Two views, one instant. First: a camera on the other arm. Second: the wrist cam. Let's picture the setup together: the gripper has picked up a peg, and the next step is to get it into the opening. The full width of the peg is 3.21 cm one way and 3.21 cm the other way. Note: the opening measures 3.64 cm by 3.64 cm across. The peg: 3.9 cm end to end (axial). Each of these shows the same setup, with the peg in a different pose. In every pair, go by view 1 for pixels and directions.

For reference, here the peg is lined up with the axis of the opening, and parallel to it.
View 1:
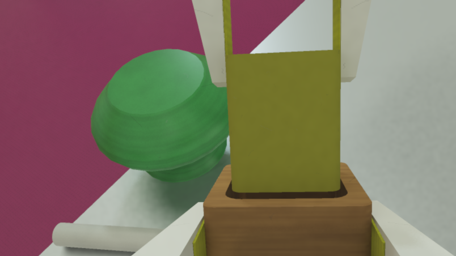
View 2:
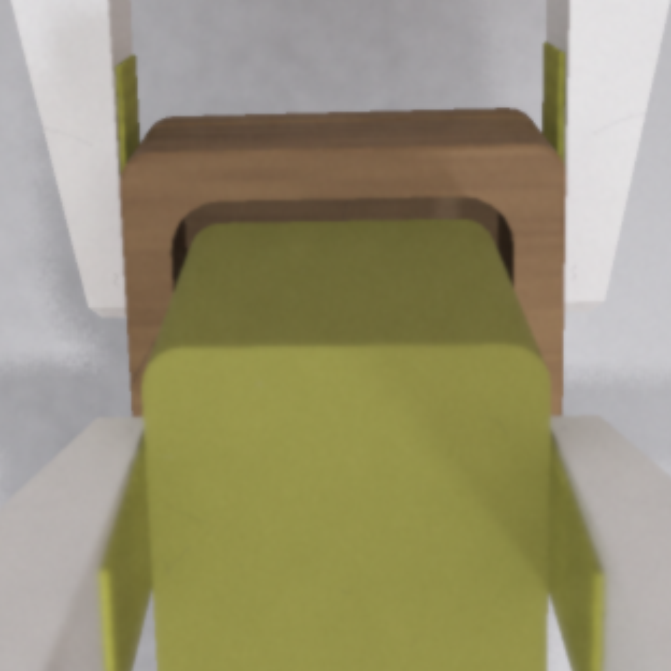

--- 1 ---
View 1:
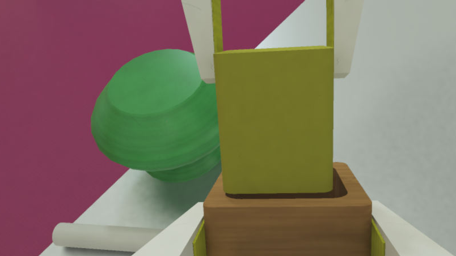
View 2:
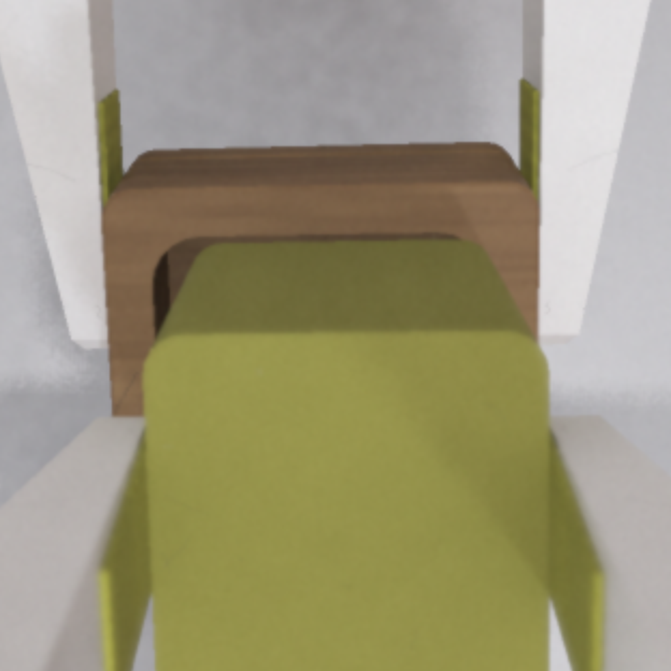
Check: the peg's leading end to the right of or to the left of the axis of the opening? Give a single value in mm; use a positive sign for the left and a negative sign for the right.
2

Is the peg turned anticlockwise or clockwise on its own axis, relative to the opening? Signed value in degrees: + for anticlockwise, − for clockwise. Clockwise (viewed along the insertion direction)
0

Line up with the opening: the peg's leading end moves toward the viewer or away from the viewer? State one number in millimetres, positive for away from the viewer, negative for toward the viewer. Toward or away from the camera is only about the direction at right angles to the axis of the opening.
2

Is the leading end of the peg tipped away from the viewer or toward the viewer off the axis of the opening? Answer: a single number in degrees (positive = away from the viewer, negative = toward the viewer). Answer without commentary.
4

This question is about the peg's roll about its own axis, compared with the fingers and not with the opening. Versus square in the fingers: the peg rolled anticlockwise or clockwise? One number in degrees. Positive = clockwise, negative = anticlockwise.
0

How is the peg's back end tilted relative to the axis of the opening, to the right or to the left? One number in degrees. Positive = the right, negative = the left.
0

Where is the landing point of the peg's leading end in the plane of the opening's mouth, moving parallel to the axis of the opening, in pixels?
(277, 181)

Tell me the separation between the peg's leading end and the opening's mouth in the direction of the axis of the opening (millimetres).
3

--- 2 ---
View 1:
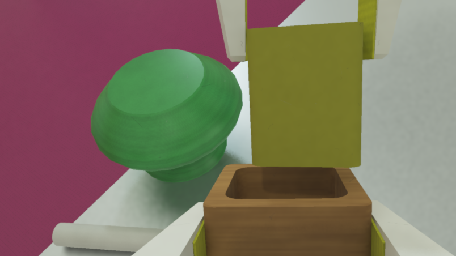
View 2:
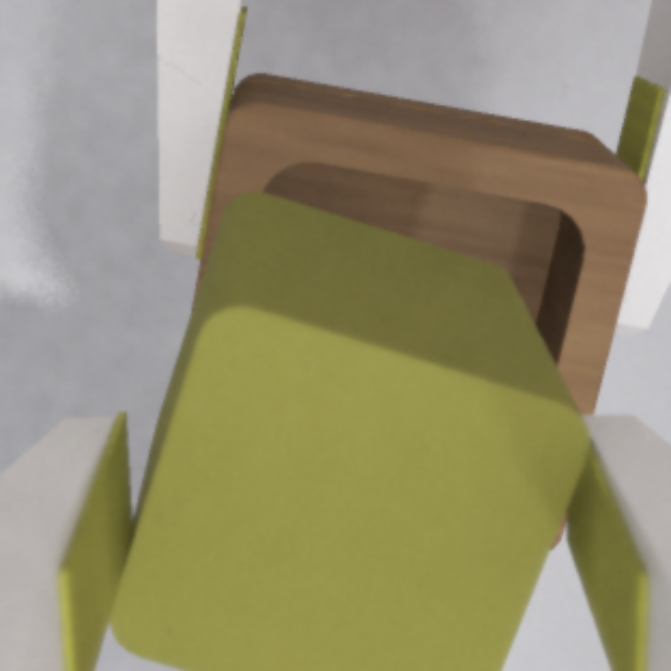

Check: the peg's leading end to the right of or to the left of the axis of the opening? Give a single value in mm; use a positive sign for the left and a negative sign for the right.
-7

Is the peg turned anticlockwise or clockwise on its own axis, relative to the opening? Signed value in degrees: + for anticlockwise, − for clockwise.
-7

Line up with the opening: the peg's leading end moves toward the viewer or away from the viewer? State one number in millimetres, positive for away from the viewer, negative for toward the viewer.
-2

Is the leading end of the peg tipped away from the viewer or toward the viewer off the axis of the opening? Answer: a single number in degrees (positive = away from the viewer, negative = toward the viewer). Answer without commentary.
0

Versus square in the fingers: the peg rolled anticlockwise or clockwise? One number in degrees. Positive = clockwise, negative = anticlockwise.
19

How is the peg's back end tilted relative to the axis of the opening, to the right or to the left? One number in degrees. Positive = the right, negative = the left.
0

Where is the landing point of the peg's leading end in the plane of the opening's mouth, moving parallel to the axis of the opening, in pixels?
(307, 178)

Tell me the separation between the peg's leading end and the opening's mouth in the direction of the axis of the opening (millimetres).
8
